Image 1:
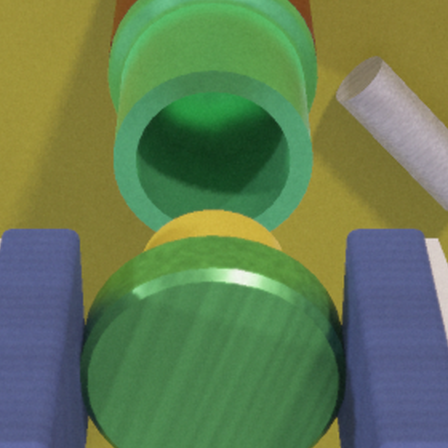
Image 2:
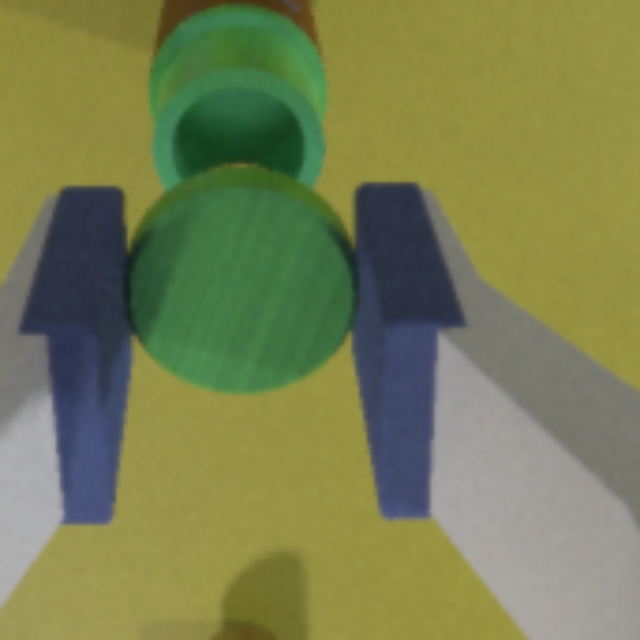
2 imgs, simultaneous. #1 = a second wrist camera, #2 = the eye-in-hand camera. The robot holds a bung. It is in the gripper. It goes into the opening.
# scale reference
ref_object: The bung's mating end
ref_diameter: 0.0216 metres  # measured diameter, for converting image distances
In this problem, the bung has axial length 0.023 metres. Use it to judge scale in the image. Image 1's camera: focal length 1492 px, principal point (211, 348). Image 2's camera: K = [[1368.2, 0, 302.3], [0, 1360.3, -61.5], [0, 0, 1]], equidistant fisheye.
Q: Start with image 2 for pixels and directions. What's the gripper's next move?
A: It's lined up and straight, so push it straight in.
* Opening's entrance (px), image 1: (213, 162)
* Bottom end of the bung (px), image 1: (213, 274)
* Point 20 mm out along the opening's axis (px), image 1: (213, 236)
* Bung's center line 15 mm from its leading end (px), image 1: (213, 344)
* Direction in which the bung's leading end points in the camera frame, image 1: [0.00, -0.58, 0.81]
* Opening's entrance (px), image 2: (238, 149)
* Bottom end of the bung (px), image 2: (240, 224)
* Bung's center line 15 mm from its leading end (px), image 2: (241, 270)
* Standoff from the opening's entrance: 29 mm
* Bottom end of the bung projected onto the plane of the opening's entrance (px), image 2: (238, 150)
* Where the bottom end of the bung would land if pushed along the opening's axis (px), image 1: (213, 162)
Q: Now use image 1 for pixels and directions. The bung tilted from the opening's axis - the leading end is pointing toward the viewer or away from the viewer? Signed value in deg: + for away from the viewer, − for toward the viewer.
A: -0.1
